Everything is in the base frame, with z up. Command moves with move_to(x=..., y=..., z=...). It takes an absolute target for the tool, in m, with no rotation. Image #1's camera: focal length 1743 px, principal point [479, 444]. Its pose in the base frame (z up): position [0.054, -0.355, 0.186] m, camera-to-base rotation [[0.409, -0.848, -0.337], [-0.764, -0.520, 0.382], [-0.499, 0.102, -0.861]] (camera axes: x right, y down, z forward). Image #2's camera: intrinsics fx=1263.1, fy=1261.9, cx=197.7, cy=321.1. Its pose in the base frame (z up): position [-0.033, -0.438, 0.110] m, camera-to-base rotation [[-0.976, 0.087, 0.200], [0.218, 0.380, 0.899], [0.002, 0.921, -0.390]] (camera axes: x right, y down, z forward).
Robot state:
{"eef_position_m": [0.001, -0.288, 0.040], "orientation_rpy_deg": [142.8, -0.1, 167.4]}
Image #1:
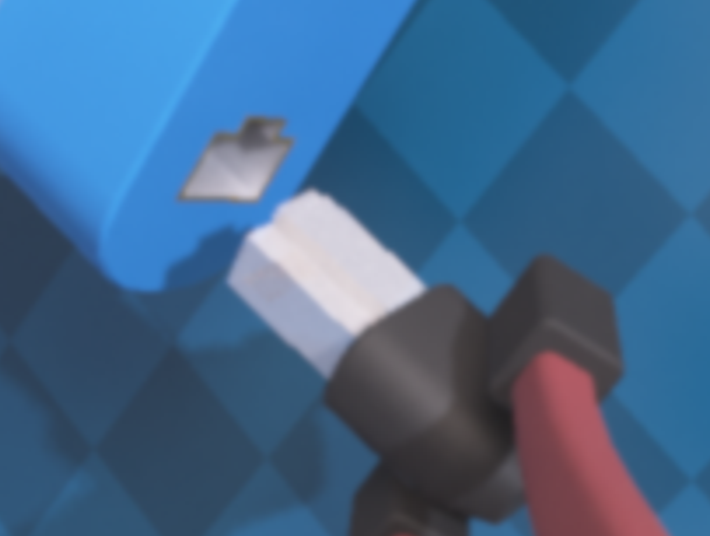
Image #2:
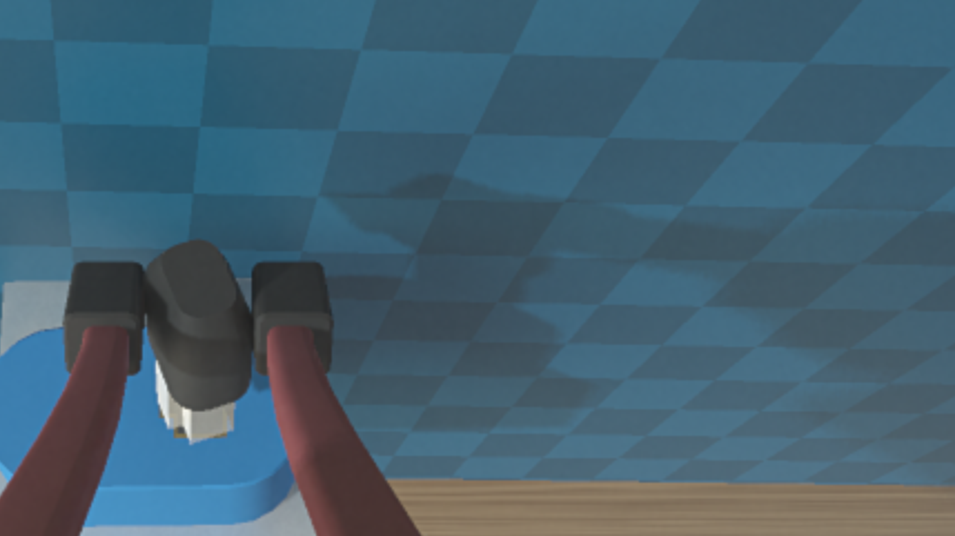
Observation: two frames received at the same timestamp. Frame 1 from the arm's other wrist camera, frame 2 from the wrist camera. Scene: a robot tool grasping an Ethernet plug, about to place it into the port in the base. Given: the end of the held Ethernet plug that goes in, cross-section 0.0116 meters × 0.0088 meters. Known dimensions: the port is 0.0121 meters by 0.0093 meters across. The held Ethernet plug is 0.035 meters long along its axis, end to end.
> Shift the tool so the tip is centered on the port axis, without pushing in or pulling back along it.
move_to(x=0.001, y=-0.288, z=0.035)
